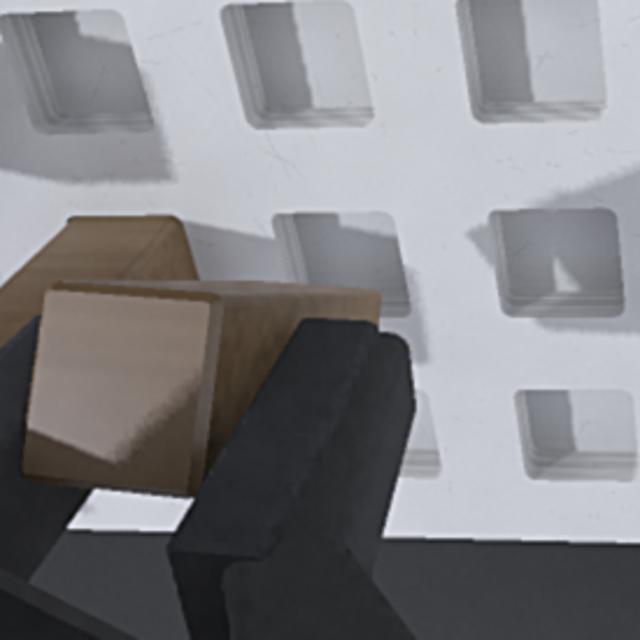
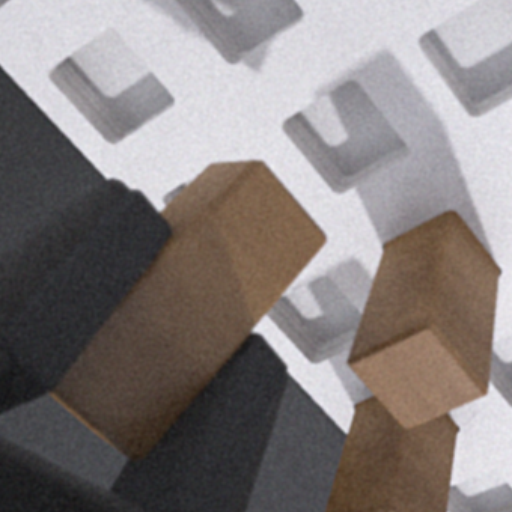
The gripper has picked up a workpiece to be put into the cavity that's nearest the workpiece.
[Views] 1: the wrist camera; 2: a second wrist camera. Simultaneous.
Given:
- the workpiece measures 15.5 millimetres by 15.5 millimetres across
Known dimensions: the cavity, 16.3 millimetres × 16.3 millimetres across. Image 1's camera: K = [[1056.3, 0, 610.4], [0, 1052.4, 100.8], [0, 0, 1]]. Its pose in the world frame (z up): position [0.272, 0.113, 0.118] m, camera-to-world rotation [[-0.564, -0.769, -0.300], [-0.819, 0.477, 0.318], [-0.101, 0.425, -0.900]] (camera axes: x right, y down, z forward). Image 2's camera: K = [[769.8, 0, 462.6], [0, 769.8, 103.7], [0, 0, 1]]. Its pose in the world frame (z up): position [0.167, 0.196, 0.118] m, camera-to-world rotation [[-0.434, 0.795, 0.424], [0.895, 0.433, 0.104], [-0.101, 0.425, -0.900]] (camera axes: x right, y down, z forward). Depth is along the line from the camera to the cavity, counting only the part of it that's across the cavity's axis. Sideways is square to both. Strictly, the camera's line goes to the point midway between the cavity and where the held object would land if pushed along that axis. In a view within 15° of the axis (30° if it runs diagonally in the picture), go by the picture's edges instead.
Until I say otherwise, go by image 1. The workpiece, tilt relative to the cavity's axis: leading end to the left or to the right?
Right
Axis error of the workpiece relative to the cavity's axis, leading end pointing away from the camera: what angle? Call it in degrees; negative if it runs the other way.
29
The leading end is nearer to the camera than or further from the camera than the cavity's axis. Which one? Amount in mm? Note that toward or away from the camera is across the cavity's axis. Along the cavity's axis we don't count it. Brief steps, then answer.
Image 1: leading end at (310, 356), cavity at (342, 266)
Image 2: leading end at (270, 198), cavity at (345, 139)
Let g be the gap along the axis, d the offset away from image 1's camera, and s the offset to the right in image 1
s ≈ 2.0 mm
In image 1 it looks 10.0 mm out along the axis: 0.63 g + 0.77 d - 0.01 s = 10.0
In image 2 it looks 11.9 mm out along the axis: 0.52 g - 0.39 d - 0.76 s = 11.9
Solving: g = 22.0 mm, d = -5.0 mm
=> 5.0 mm nearer
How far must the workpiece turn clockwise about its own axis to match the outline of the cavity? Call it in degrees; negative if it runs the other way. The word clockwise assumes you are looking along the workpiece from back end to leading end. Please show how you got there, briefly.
Across its leading end, its midline runs from (303, 423) to (317, 291)
Matched to the cavity, that would run from (307, 423) to (313, 291)
So it's rolled about 4° clockwise
=> -4
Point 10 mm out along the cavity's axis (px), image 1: (315, 313)
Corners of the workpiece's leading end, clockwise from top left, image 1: (258, 287), (377, 296), (364, 429), (242, 417)
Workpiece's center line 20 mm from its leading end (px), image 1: (213, 372)
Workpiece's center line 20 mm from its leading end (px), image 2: (163, 312)
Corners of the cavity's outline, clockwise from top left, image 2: (277, 124), (354, 76), (413, 154), (337, 197)
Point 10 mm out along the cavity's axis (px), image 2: (329, 169)
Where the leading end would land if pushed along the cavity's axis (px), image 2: (314, 126)
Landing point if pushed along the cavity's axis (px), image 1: (372, 245)
